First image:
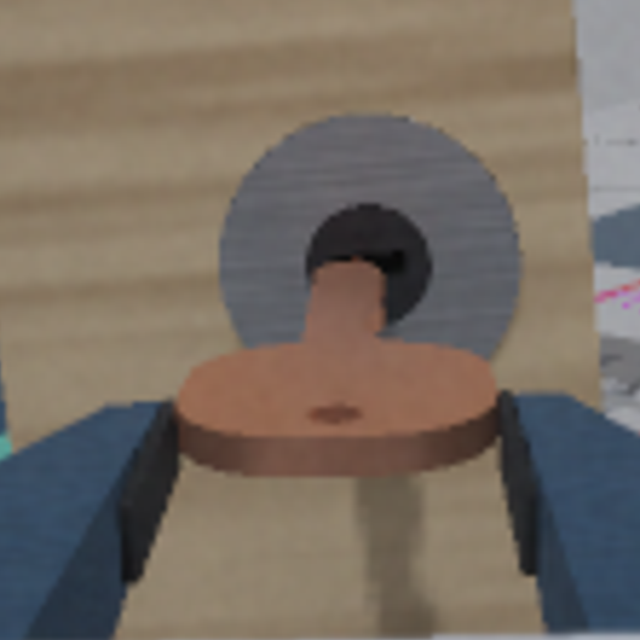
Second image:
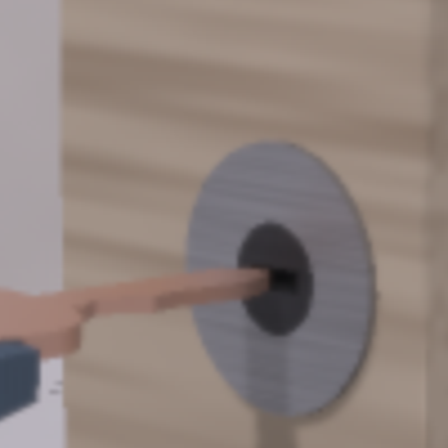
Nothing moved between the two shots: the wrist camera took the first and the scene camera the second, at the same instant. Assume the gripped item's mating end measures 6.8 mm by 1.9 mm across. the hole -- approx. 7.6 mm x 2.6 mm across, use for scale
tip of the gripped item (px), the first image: [351, 269]
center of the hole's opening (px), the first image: [368, 266]
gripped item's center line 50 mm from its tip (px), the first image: [336, 428]
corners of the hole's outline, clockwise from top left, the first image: [330, 256], [404, 250], [407, 275], [332, 281]
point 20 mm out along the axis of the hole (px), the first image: [355, 319]
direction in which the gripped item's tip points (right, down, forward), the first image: [0.01, -0.16, 0.99]
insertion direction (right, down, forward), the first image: [0.05, -0.18, 0.98]
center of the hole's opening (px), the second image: [274, 279]
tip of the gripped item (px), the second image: [262, 278]
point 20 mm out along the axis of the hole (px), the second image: [136, 300]
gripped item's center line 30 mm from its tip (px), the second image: [60, 309]
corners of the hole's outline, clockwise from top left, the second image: [252, 263], [297, 272], [297, 295], [252, 286]
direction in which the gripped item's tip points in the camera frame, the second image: [0.70, -0.12, 0.71]
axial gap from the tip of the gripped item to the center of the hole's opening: 0.2 mm
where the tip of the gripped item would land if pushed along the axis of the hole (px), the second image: [263, 278]
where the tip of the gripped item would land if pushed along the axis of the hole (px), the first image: [351, 269]
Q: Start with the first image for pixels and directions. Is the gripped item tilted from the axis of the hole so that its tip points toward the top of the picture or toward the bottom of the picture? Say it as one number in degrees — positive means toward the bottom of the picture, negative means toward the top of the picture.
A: 1
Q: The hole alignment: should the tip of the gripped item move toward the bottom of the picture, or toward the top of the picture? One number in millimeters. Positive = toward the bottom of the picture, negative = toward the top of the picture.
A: -0.3
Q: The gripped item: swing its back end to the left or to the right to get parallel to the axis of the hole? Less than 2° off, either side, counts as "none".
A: left
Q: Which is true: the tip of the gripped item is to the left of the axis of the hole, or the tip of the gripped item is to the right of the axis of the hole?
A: left
